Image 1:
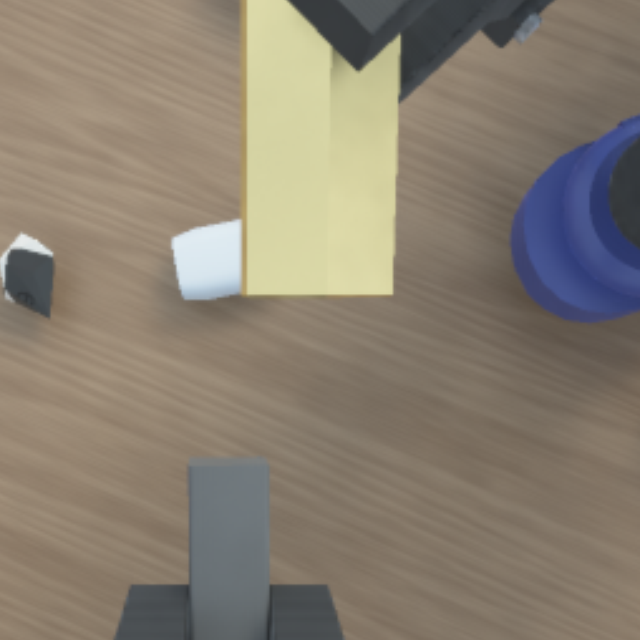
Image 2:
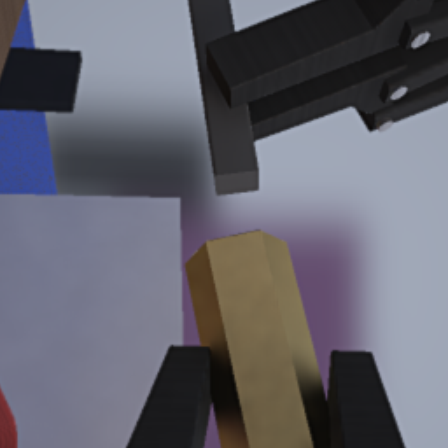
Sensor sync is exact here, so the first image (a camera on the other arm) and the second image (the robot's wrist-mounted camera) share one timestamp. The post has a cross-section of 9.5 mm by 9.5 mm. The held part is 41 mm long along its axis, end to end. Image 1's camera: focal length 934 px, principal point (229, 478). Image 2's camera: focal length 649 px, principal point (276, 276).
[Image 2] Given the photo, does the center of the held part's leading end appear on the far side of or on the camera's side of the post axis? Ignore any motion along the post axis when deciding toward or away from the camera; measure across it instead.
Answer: Camera's side
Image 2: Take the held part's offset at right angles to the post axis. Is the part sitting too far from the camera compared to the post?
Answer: No
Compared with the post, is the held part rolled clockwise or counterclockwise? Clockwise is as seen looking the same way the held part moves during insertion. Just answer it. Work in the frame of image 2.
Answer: Counterclockwise
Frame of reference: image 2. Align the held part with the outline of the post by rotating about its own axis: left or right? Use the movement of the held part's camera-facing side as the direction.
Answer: Right
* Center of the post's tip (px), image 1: (227, 461)
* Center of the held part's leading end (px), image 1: (313, 297)
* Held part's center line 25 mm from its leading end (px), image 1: (316, 79)
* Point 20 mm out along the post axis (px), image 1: (226, 293)
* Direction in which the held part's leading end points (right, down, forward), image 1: [0.00, 0.98, 0.20]
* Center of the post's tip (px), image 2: (237, 183)
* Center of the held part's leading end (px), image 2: (235, 251)
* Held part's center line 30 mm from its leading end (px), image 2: (270, 407)
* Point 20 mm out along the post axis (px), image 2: (251, 270)
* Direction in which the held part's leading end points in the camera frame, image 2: [-0.23, -0.92, 0.31]
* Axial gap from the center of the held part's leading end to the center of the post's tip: 19.6 mm
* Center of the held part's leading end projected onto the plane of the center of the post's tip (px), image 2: (221, 160)
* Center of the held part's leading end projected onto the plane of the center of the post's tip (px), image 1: (312, 457)
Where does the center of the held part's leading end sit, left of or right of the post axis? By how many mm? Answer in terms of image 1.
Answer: Right, 10.4 mm
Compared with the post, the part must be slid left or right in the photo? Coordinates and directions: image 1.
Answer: Left
